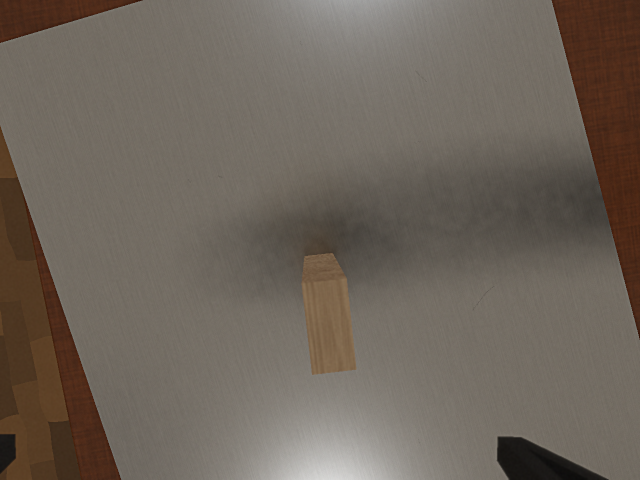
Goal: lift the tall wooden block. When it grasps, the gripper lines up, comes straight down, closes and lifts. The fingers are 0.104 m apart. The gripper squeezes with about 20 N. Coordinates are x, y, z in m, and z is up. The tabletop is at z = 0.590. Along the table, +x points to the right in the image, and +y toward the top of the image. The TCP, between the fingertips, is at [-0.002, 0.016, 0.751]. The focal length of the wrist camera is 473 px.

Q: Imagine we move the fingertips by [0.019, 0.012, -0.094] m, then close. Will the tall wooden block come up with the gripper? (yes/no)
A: yes
